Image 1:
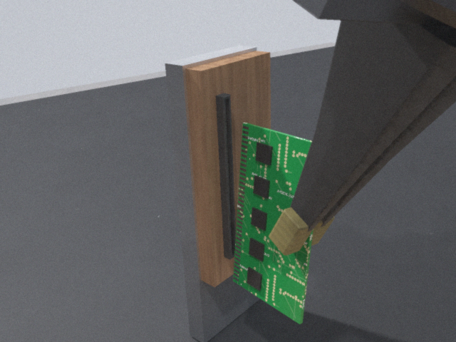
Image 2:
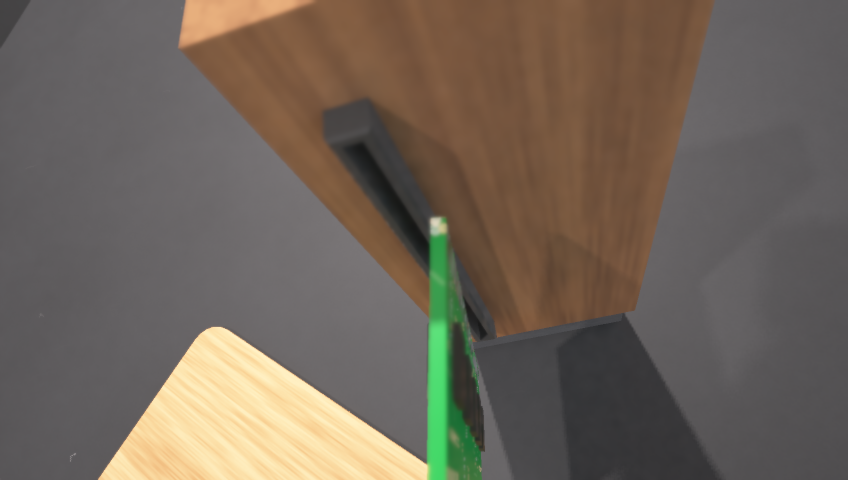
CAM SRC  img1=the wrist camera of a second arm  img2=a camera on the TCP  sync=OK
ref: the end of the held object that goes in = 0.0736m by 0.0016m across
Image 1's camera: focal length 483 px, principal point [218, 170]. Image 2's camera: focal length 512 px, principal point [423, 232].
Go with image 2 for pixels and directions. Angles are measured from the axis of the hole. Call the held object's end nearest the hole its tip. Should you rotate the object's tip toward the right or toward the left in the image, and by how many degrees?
Toward the left, 8°

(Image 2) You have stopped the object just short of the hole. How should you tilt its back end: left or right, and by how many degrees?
Right, 8°

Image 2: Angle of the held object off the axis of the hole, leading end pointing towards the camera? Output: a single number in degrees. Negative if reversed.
0

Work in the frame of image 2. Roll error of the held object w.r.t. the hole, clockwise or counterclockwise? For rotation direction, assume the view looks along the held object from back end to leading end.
Clockwise

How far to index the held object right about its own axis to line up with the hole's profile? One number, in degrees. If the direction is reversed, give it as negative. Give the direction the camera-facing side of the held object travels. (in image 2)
-8

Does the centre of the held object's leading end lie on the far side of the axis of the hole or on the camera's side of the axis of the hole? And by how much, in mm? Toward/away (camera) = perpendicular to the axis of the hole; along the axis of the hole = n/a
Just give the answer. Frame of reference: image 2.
10 mm to the far side

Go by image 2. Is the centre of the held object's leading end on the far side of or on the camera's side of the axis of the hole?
Far side

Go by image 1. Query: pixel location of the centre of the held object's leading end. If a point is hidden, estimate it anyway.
[238, 205]

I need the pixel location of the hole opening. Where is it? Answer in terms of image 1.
[230, 182]

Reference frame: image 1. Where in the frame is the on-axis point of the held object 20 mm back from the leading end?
[271, 221]

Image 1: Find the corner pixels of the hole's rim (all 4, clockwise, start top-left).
[225, 101], [229, 100], [235, 252], [232, 254]

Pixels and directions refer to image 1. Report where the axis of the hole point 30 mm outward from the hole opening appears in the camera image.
[288, 202]

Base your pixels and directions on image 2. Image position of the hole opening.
[445, 280]

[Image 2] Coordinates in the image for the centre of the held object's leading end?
[463, 321]

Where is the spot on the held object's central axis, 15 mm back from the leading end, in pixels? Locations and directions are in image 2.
[465, 413]

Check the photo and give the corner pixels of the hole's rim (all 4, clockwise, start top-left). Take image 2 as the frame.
[345, 152], [366, 146], [490, 337], [480, 339]

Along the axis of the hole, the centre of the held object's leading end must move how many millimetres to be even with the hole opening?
4 mm

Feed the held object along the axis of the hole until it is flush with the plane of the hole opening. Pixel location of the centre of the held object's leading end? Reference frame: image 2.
[460, 300]

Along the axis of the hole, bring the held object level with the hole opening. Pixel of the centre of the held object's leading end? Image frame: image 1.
[231, 203]

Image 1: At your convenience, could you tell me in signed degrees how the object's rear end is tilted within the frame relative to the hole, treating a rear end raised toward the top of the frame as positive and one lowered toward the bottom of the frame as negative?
-3°

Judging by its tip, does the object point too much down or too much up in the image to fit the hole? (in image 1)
up
